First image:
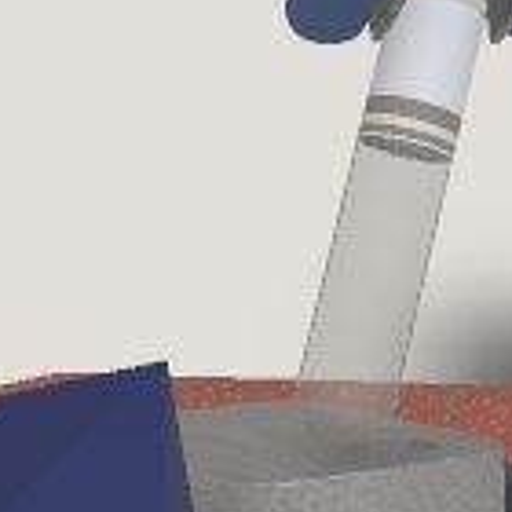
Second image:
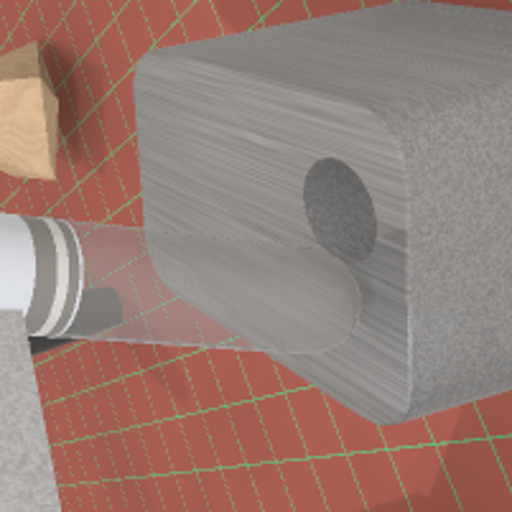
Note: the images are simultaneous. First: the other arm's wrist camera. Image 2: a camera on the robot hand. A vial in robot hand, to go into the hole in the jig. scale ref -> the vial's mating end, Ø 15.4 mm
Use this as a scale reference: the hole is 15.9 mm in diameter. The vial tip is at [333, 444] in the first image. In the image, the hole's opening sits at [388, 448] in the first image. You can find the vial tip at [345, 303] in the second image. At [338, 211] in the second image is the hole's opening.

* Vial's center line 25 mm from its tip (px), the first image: [372, 283]
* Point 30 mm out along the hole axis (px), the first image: [381, 256]
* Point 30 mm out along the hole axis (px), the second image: [153, 256]
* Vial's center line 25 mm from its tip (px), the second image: [195, 289]
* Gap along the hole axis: 2.6 mm
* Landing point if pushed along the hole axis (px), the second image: [360, 299]
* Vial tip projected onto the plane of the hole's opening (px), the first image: [334, 462]
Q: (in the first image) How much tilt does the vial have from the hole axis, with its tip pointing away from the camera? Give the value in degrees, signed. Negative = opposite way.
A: -10
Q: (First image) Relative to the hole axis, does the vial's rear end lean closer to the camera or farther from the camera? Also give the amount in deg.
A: 10° farther
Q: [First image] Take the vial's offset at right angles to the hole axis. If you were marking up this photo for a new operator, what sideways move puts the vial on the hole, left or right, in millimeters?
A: Right, 8.4 mm
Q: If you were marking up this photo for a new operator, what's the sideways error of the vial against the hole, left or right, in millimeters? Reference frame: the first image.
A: Left, 8.4 mm
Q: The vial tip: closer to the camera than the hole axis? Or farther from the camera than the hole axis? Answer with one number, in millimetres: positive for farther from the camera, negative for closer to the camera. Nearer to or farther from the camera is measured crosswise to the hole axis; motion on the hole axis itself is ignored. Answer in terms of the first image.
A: -9.9
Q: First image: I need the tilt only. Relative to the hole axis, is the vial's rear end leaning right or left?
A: Right
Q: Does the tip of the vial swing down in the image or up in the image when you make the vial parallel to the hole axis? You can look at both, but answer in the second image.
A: Up
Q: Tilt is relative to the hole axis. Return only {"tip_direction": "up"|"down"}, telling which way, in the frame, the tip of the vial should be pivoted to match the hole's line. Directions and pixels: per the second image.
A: {"tip_direction": "up"}
